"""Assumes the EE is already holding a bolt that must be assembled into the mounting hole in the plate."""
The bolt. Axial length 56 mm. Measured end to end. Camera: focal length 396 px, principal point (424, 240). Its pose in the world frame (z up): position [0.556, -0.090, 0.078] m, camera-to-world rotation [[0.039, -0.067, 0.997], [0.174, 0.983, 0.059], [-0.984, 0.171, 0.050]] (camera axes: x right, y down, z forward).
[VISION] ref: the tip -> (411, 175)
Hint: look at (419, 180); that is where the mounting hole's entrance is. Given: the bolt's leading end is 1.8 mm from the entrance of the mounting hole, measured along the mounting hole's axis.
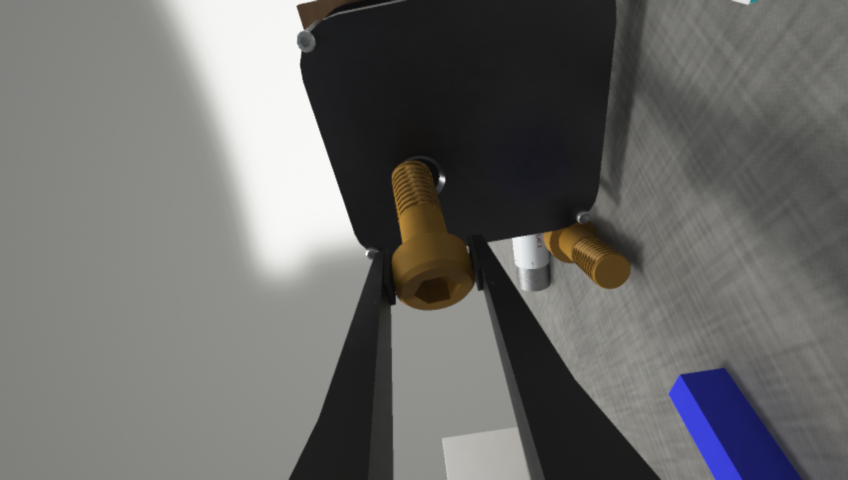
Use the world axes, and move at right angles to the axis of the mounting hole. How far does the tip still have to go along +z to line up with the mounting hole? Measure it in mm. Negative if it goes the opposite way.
-3
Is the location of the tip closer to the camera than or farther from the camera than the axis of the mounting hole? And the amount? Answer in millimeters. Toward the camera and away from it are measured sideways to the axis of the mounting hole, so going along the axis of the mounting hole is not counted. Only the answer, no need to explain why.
closer, 3 mm
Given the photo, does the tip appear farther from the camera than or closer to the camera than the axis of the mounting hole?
closer
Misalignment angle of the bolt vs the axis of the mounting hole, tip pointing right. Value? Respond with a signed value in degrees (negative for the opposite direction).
-5
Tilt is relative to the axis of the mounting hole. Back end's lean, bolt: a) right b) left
a
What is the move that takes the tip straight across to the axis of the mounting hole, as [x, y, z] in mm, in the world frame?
[1.8, 2.8, -2.8]
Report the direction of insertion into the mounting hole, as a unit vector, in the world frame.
[0.84, -0.54, 0.00]
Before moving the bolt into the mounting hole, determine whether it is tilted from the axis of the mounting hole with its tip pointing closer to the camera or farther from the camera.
closer
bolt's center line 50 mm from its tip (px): (433, 275)
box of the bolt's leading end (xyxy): [392, 160, 429, 190]
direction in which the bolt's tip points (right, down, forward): [-0.16, -0.73, 0.67]
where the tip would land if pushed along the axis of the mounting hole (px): (410, 173)
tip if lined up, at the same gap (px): (419, 182)
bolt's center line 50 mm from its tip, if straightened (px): (416, 254)
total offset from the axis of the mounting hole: 4 mm
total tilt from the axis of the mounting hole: 13°
